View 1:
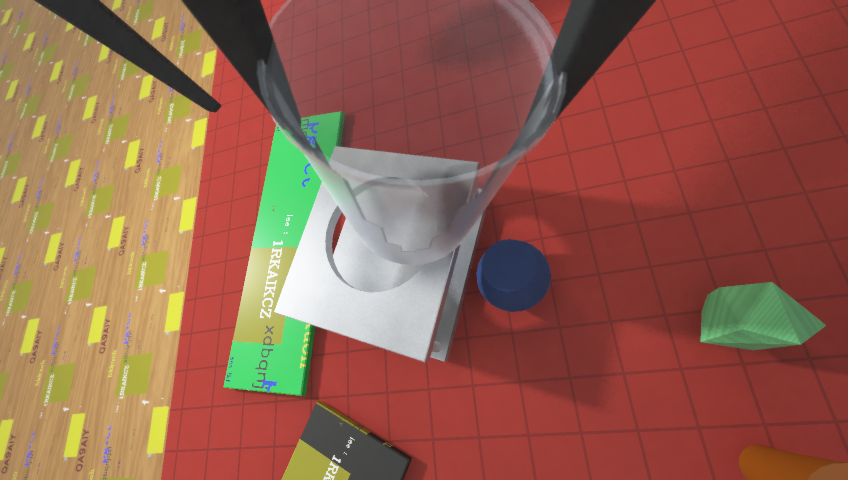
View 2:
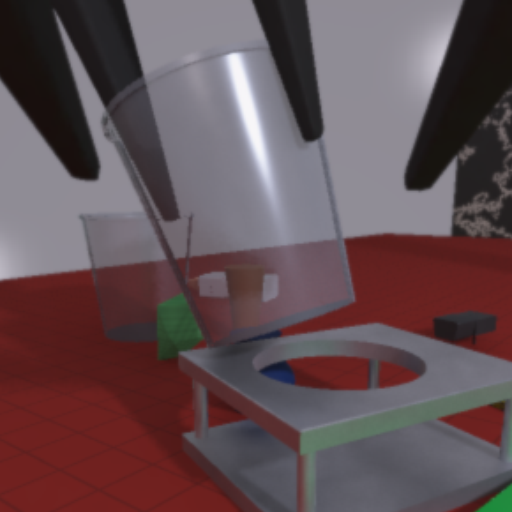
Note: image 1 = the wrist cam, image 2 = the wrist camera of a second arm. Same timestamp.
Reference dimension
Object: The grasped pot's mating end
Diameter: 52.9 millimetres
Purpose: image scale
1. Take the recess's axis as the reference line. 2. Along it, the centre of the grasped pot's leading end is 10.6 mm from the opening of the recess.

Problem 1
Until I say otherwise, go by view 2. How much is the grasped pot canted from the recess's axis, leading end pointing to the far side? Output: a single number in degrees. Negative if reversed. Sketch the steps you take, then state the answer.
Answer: If it were straight, the grasped pot would be seen about 77° from end-on
It's seen about 87° from end-on
Its tail end leans 87 - 77 = 10° to the far side, so its leading end points to the near side
Final answer: -10
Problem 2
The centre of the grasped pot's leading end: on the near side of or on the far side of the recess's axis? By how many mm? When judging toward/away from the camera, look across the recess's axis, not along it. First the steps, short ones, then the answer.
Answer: View 2: leading end at (281, 324), recess at (338, 361)
View 1: leading end at (412, 207), recess at (378, 231)
Let g be the gap along the axis, d the offset away from view 2's camera, and s the offset to the right in view 2
s ≈ -19.5 mm
In view 2 it looks 12.3 mm out along the axis: 0.96 g + 0.29 d + 0.02 s = 12.3
In view 1 it looks -5.1 mm out along the axis: 0.52 g - 0.84 d + 0.17 s = -5.1
Solving: g = 10.6 mm, d = 8.7 mm
Final answer: far side, 8.7 mm
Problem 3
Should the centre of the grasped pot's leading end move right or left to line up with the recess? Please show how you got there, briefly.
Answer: Leading end at (281, 324), recess at (338, 361)
Gap along the axis ≈ 10.6 mm
Pushed straight in, it lands at (281, 353)
Its miss has a component of 57.1 px left
Scale that way ≈ 2.93 px/mm
Offset = 57.1 / 2.93 = 19.5 mm
Final answer: right
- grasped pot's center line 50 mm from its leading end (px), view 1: (413, 131)
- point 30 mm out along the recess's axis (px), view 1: (347, 208)
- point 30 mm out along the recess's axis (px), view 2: (341, 271)
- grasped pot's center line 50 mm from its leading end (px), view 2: (235, 183)
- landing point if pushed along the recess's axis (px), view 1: (419, 215)
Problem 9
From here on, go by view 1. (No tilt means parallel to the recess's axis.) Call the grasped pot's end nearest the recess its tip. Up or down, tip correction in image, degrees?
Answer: Up 5°
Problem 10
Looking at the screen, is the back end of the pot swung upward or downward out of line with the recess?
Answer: upward
